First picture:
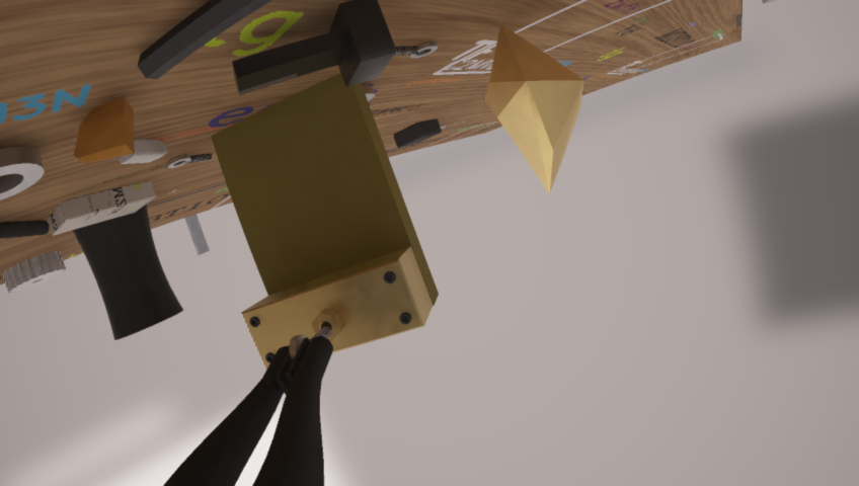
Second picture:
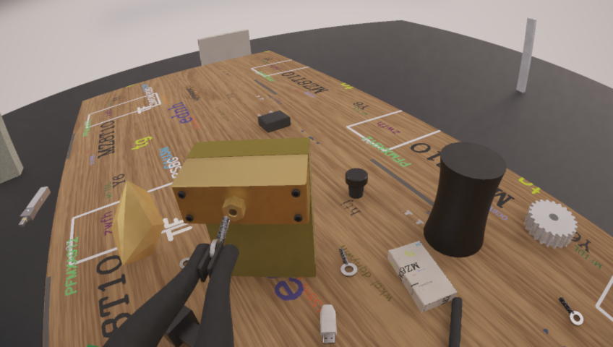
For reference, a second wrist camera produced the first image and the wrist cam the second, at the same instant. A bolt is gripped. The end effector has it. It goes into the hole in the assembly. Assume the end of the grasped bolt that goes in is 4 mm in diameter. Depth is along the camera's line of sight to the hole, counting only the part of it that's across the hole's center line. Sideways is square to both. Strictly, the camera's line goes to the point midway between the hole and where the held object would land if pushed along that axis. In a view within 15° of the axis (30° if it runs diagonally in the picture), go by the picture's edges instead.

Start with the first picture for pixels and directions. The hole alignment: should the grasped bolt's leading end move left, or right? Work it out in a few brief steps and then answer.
Tip at (326,331), hole at (325,327)
Gap along the axis ≈ 5.3 mm
Pushed straight in, it lands at (331,326)
Its miss has a component of 5.6 px right
Scale that way ≈ 2.47 px/mm
Offset = 5.6 / 2.47 = 2.3 mm
=> Left
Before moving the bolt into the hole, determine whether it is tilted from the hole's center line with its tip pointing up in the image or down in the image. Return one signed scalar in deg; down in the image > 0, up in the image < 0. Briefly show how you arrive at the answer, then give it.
Tip at (326,331)
10 mm back along its center line: (317,340)
If it were straight, that would be at (317,341)
The difference has a component of 0.5 px up in the image
At about 2.64 px/mm, that's 0.5 / 2.64 = 0.2 mm
Its rear end leans asin(0.2 / 10) = 1° that way, so its tip points down in the image
=> 1
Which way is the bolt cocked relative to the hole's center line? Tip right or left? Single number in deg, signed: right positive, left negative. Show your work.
Tip at (326,331)
10 mm back along its center line: (317,340)
If it were straight, that would be at (317,341)
The difference has a component of 0.4 px left
At about 2.65 px/mm, that's 0.4 / 2.65 = 0.2 mm
Its rear end leans asin(0.2 / 10) = 1° that way, so its tip points right
=> 1
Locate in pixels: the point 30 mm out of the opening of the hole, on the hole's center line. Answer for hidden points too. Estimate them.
(296,357)
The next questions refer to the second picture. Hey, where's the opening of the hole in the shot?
(232,213)
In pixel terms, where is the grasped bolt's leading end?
(226,219)
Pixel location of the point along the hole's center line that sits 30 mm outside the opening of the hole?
(219,255)
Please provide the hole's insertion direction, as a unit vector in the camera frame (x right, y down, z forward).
[0.04, -0.56, 0.83]
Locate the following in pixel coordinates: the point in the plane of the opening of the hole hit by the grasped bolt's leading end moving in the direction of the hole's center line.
(228,212)
